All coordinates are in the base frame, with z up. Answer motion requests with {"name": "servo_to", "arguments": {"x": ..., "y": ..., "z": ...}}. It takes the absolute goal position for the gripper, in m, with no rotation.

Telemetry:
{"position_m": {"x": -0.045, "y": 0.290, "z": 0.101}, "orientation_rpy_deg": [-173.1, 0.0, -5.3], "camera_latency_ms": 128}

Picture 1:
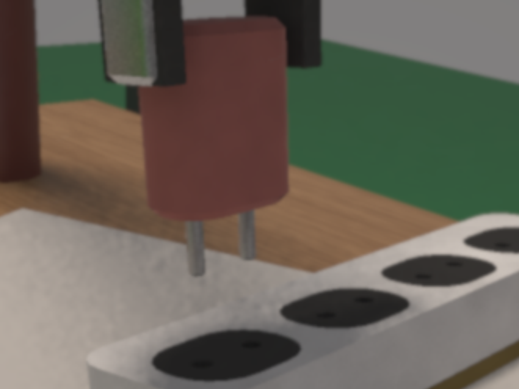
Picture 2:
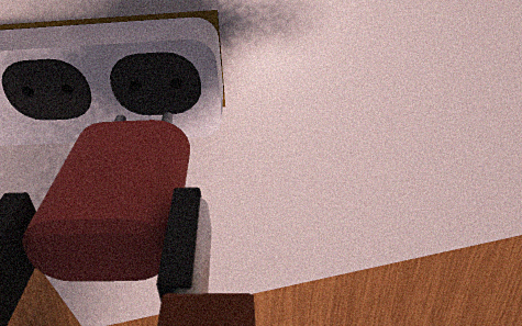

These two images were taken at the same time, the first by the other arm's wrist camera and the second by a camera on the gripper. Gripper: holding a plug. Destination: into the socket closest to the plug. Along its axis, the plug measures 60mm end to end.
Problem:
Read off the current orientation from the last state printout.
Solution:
[-173.1, 0.0, -5.3]

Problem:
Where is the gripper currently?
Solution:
{"x": -0.045, "y": 0.290, "z": 0.101}
